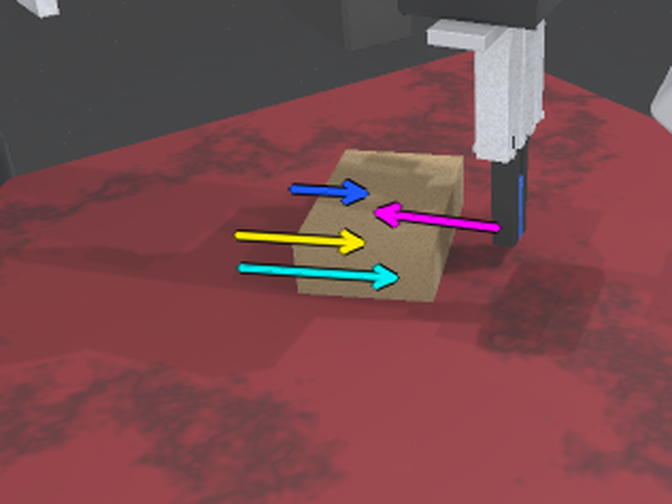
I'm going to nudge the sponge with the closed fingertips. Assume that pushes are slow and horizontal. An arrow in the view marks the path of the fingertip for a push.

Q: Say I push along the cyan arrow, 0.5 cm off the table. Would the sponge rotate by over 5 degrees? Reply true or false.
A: true
